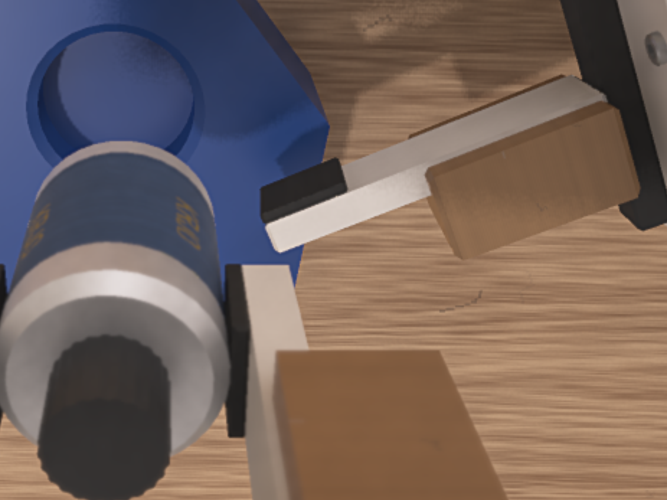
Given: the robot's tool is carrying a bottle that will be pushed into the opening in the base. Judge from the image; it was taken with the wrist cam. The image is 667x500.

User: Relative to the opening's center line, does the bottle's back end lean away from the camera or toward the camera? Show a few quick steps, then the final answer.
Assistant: If it were straight, the bottle would be seen about 28° from end-on
It's seen about 25° from end-on
Its back end leans 28 - 25 = 3° toward the camera, so its leading end points away from the camera
Final answer: Toward

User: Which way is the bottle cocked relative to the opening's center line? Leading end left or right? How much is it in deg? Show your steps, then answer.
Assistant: Leading end at (123, 221)
50 mm back along its center line: (106, 418)
If it were straight, that would be at (104, 432)
The difference has a component of 0.3 px right
At about 9.17 px/mm, that's 0.3 / 9.17 = 0.0 mm
Its back end leans asin(0.0 / 50) = 0° that way
Final answer: 0°

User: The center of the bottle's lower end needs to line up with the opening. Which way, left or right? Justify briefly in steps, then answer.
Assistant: Leading end at (123, 221), opening at (115, 113)
Gap along the axis ≈ 43.8 mm
Pushed straight in, it lands at (133, 117)
Its miss has a component of 18.0 px right
Scale that way ≈ 5.2 px/mm
Offset = 18.0 / 5.2 = 3.5 mm
Final answer: Left
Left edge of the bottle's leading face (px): (46, 212)
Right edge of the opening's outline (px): (193, 123)
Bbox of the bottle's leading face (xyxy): [46, 149, 200, 288]
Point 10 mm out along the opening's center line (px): (112, 133)
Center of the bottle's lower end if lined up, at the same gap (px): (101, 217)
